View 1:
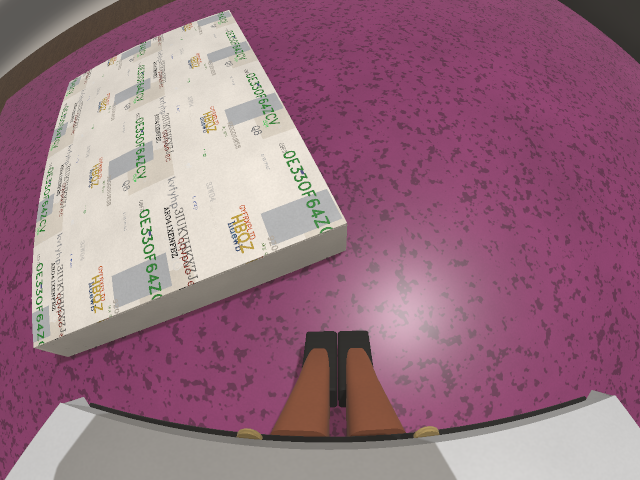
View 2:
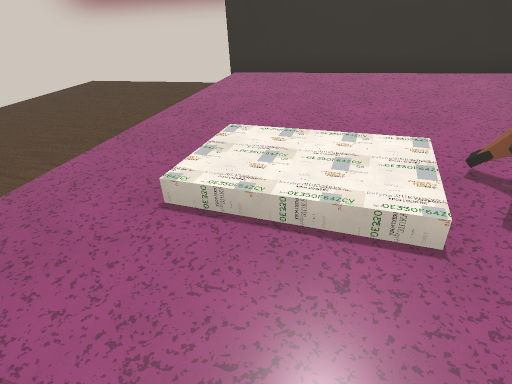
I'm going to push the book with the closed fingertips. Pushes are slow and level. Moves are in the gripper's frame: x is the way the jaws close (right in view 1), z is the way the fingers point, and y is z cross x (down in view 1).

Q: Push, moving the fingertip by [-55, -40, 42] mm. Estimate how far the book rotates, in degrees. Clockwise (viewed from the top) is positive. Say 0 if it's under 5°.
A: 0
